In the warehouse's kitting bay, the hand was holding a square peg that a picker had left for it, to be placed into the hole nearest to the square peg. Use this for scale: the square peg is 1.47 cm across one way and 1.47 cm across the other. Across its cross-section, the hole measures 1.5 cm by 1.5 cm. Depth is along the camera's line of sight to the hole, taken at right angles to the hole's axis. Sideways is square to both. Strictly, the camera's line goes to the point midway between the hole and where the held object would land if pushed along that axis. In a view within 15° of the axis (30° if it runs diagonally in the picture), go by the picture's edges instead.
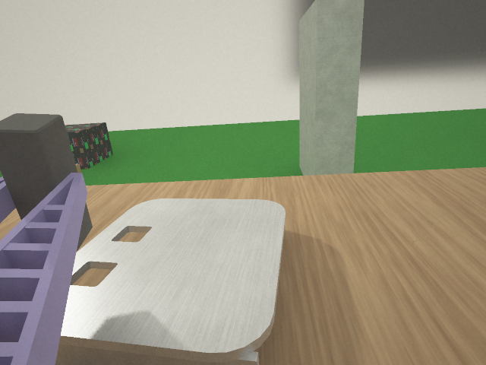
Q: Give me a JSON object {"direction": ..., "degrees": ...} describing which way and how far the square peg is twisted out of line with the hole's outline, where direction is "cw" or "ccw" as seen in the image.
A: {"direction": "ccw", "degrees": 12.0}
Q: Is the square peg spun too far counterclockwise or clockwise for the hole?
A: Counterclockwise
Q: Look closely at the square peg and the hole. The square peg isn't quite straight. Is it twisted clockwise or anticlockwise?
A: anticlockwise
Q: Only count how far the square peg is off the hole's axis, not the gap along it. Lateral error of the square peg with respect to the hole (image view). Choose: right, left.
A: Left
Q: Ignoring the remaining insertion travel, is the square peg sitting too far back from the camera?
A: No.
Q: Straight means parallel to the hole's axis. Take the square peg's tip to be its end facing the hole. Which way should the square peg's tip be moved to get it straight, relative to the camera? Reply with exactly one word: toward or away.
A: toward
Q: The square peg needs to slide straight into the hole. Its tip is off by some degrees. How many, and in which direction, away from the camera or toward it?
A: 12.0 degrees, away from the camera.
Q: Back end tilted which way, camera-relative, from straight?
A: Toward the camera.
